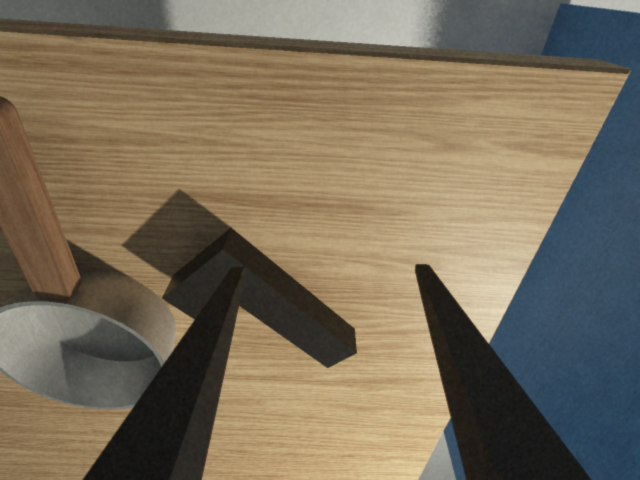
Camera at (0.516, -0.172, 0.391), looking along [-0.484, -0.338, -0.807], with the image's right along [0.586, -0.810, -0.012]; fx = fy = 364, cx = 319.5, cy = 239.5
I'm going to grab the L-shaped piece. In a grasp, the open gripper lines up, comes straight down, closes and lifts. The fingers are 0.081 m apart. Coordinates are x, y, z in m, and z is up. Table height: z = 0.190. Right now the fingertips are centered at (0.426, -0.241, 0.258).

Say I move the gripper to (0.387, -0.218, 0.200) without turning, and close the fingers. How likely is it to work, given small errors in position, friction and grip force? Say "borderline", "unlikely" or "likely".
unlikely

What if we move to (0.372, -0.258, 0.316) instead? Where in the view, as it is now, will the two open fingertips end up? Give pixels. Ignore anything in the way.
(196, 447) and (381, 447)

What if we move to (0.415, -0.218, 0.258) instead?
(192, 261) and (364, 259)

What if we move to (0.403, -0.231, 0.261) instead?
(204, 291) and (368, 289)

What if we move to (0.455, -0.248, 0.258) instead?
(290, 237) and (472, 234)
